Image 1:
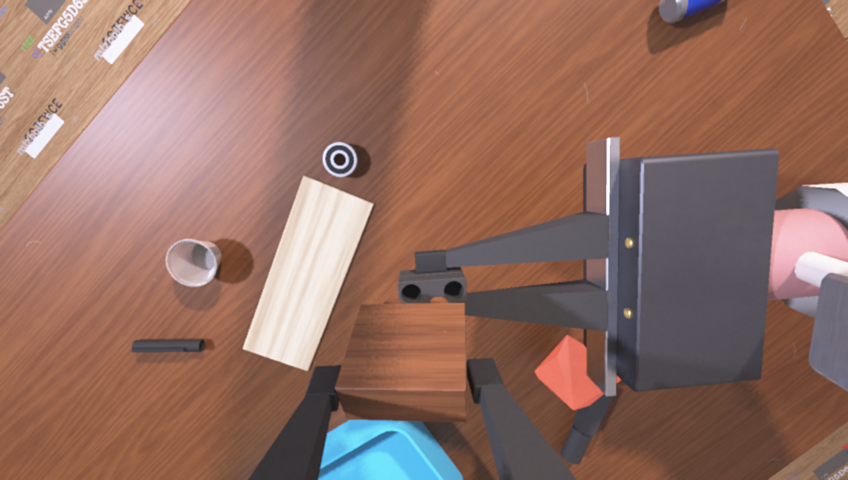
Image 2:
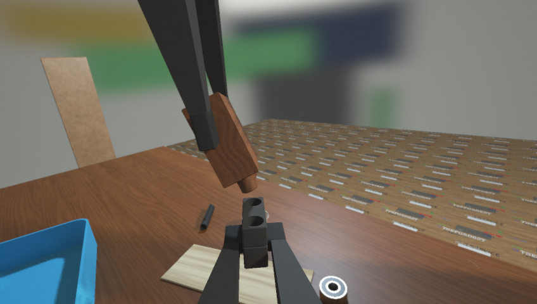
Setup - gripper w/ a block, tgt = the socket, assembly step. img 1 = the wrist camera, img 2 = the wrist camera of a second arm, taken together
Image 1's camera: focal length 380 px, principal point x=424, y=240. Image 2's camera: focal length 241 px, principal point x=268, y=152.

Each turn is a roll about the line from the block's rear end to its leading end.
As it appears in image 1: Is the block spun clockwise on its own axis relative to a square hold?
No
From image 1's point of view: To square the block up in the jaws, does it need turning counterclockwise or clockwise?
Clockwise
